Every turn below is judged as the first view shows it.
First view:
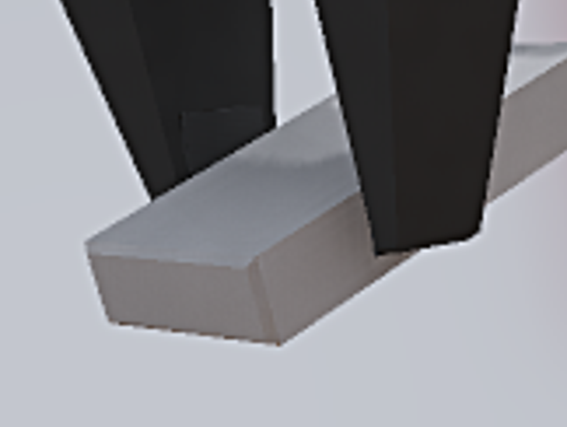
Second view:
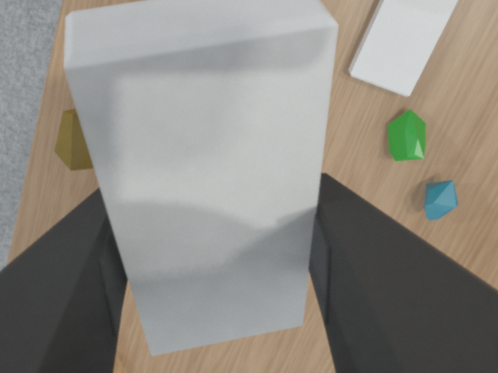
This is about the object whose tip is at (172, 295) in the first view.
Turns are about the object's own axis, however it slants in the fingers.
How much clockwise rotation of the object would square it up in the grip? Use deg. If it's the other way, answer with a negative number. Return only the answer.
-9

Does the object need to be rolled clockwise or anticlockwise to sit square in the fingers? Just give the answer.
anticlockwise
